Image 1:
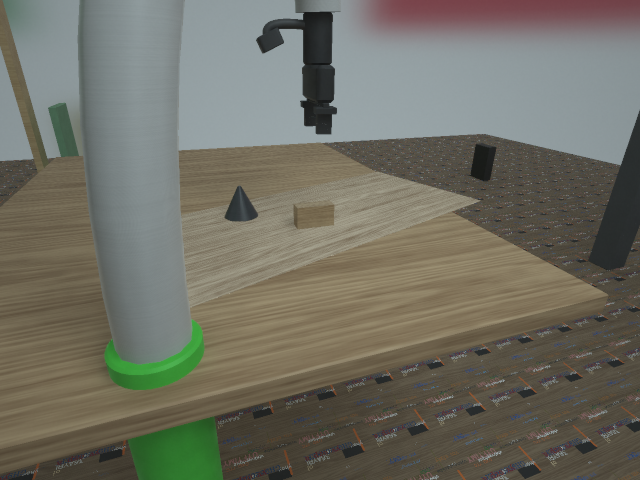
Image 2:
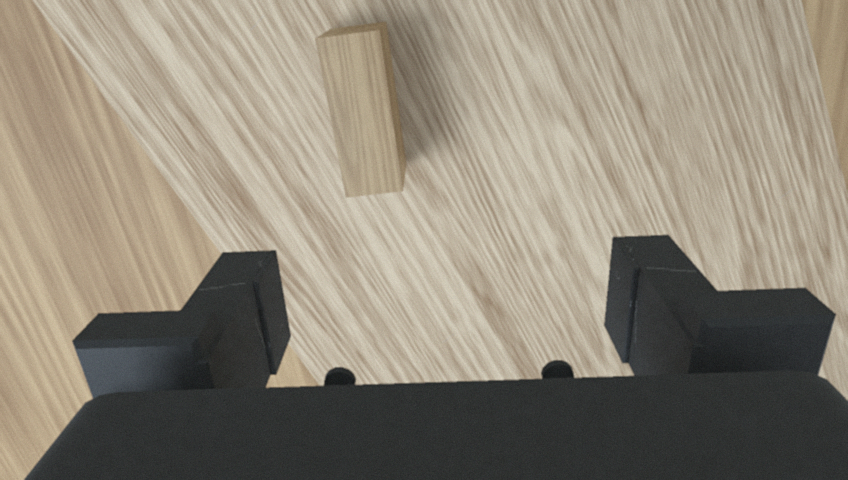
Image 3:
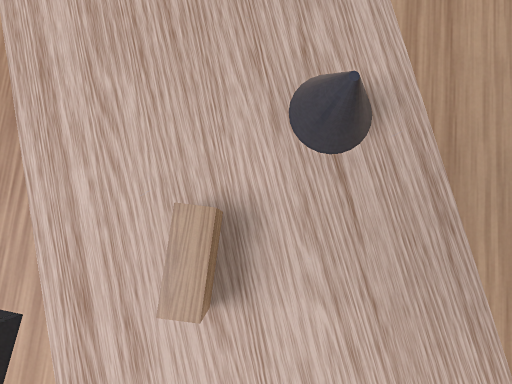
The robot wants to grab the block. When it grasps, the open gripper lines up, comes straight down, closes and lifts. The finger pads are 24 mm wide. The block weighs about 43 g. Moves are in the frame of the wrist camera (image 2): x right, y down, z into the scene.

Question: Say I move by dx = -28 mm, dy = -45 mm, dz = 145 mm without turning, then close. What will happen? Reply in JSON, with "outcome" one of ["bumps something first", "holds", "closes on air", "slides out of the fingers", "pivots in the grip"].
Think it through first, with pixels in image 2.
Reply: Open fingertips: (297, 175) and (456, 168)
Their height above the table: 15 mm
Way in: clear.
The fingers overlap it by 25 mm from their tips.
Width at the pads: 26 mm
Once gripped, the pads press on it head-on.
Weight: about 43 g
Center of mass: (366, 108), 30 mm horizontally from the middle of where it's gripped
The pads can hold that.
Answer: {"outcome": "holds"}

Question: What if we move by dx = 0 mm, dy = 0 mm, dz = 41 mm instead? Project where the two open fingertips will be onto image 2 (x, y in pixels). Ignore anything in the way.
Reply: (315, 282) and (566, 272)

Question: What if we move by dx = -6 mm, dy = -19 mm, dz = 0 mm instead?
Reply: (258, 213) and (581, 200)
